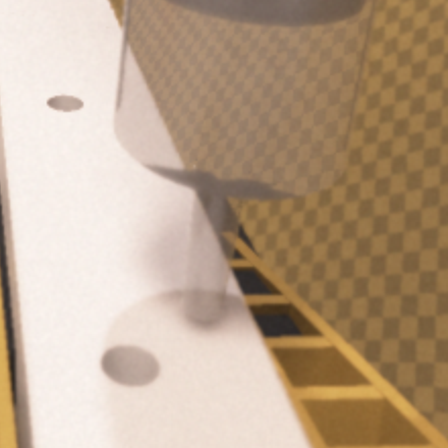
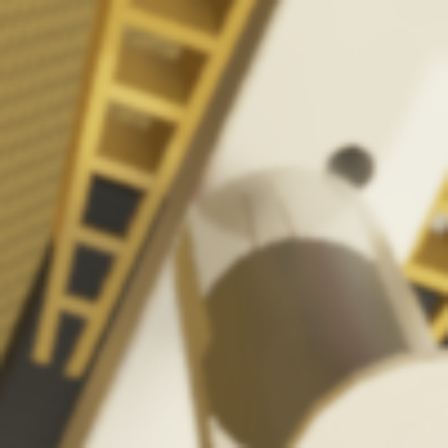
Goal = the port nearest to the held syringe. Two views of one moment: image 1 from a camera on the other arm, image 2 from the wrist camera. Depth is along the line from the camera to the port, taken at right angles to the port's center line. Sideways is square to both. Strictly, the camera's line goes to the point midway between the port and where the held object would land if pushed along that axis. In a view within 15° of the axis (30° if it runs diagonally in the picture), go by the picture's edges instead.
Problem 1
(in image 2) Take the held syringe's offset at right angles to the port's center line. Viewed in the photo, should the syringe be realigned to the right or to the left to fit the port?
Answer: Right
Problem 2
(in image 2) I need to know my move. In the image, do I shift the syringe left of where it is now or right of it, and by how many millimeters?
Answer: Right of it, 9 mm
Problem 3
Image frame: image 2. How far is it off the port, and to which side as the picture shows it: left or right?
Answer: 9 mm to the left
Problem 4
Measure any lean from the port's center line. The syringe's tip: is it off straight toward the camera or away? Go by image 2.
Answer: Away, by 3°.
